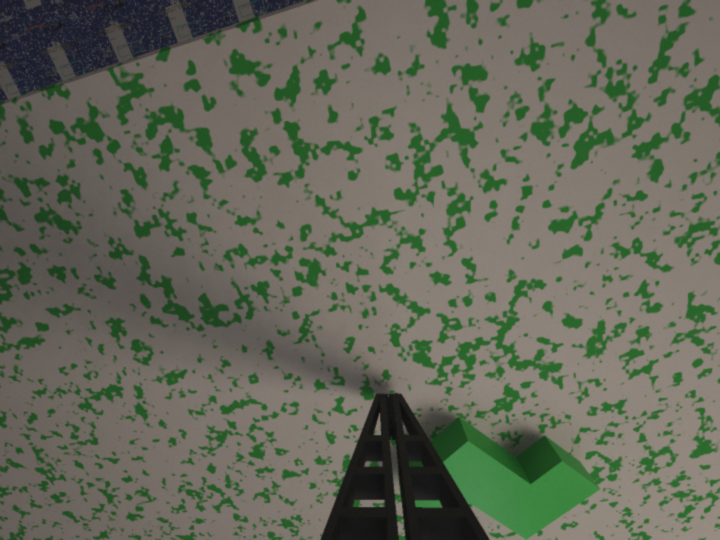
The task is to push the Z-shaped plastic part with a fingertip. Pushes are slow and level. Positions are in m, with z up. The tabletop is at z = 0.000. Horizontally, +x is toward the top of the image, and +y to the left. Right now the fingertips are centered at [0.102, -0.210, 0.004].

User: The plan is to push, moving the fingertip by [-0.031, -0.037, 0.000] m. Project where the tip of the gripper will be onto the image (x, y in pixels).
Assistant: [459, 450]

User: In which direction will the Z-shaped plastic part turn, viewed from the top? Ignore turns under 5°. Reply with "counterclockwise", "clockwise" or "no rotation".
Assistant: no rotation

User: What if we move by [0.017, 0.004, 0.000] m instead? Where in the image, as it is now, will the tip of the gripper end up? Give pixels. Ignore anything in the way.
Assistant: [380, 368]
